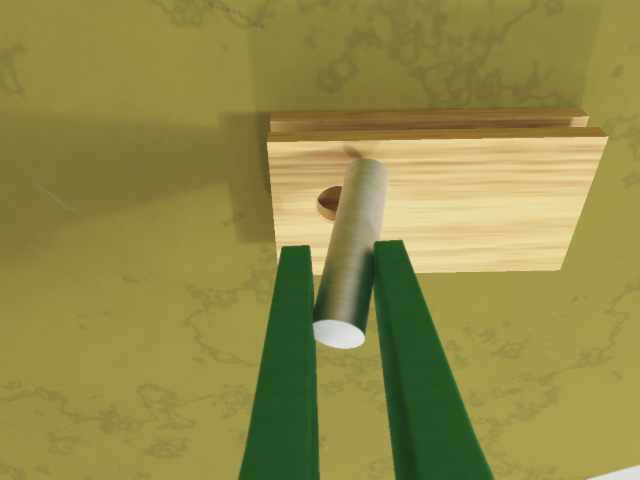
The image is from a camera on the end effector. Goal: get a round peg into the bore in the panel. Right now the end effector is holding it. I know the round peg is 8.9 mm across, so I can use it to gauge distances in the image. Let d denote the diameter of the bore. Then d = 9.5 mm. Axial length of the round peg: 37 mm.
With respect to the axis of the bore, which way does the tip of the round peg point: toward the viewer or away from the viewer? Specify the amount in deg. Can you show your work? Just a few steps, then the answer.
If it were straight, the round peg would be seen about 32° from end-on
It's seen about 44° from end-on
Its rear end leans 44 - 32 = 12° away from the viewer, so its tip points toward the viewer
=> toward, 12°

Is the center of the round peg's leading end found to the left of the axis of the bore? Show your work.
Tip at [367, 174], bore at [337, 205]
Gap along the axis ≈ 4.7 mm
Pushed straight in, it lands at [365, 163]
Its miss has a component of 32.4 px to the right
Scale that way ≈ 4.62 px/mm
Offset = 32.4 / 4.62 = 7.0 mm
=> no

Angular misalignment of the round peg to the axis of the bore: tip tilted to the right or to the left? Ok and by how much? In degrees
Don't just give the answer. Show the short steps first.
Tip at [367, 174]
30 mm back along its center line: [343, 298]
If it were straight, that would be at [383, 274]
The difference has a component of 42.1 px to the left
At about 6.16 px/mm, that's 42.1 / 6.16 = 6.8 mm
Its rear end leans asin(6.8 / 30) = 13° that way, so its tip points to the right
=> right, 13°

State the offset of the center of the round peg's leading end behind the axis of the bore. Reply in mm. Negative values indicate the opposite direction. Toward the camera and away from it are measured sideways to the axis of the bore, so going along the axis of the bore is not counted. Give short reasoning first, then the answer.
Tip at [367, 174], bore at [337, 205]
Gap along the axis ≈ 4.7 mm
Pushed straight in, it lands at [365, 163]
Its miss has a component of 38.4 px toward the viewer
Scale that way ≈ 3.91 px/mm
Offset = 38.4 / 3.91 = 9.8 mm
=> -9.8

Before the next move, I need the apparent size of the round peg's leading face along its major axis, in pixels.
44 px

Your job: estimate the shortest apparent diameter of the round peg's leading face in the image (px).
31 px

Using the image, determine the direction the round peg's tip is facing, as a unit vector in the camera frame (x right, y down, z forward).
[0.18, -0.77, 0.62]

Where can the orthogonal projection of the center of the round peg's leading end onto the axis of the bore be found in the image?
[338, 217]
